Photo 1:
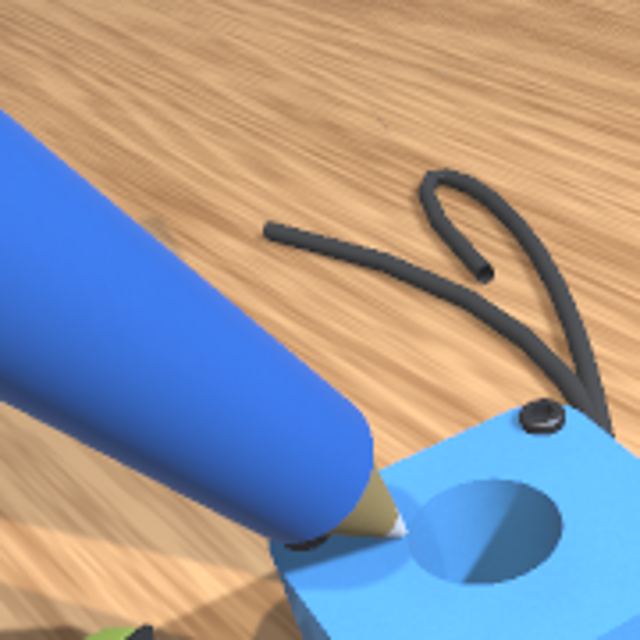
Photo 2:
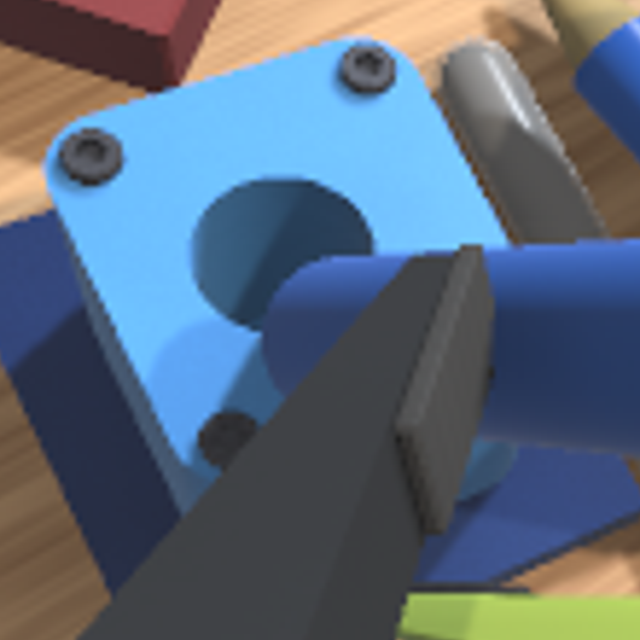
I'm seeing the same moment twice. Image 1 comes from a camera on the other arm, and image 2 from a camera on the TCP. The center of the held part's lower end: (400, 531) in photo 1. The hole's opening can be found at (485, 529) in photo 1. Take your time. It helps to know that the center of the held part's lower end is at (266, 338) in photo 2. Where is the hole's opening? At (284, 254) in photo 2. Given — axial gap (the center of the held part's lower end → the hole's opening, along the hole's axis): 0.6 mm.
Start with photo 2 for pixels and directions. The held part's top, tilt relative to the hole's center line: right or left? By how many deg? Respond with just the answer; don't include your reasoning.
20 degrees right

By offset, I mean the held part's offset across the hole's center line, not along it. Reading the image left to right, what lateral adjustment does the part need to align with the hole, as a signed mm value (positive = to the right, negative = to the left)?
+2.6 mm

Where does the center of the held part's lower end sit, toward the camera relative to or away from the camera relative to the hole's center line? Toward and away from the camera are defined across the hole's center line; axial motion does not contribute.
toward

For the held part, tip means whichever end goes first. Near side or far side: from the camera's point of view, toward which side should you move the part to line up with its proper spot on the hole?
Far side

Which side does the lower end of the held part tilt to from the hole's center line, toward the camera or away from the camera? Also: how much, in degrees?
24 degrees away

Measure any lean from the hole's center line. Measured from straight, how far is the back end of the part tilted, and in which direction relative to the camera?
24°, toward the camera
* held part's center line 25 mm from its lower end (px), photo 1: (288, 457)
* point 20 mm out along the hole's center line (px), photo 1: (464, 399)
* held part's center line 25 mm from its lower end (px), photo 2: (357, 340)
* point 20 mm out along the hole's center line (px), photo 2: (278, 175)
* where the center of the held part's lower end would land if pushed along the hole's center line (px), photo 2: (266, 340)
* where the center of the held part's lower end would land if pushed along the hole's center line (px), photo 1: (401, 535)
